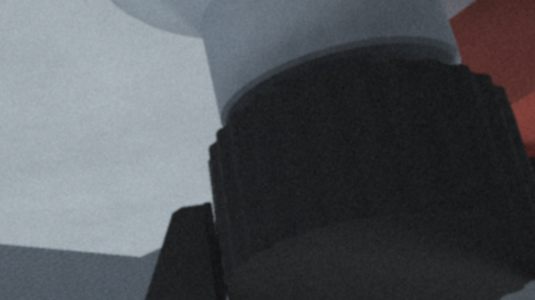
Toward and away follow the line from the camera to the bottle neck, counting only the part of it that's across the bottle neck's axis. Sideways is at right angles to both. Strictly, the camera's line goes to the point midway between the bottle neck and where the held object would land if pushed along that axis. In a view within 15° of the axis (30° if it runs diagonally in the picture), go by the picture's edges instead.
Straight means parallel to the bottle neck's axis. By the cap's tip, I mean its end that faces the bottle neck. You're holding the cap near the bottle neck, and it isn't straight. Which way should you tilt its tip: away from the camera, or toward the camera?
toward

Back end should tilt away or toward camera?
away

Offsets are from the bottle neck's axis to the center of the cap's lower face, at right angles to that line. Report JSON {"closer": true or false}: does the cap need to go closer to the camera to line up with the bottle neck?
{"closer": false}

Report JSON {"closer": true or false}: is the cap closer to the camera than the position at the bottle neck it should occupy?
{"closer": true}

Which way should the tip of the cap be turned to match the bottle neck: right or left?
Left
